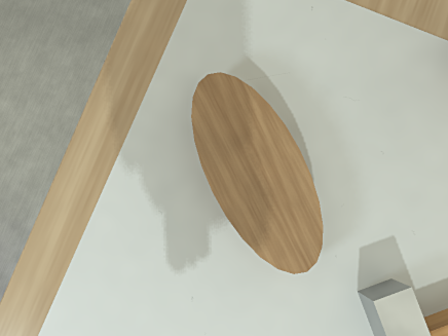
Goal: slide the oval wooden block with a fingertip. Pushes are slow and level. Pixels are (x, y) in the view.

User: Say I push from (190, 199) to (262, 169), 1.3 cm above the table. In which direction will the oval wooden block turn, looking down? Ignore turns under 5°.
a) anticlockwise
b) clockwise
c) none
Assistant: c
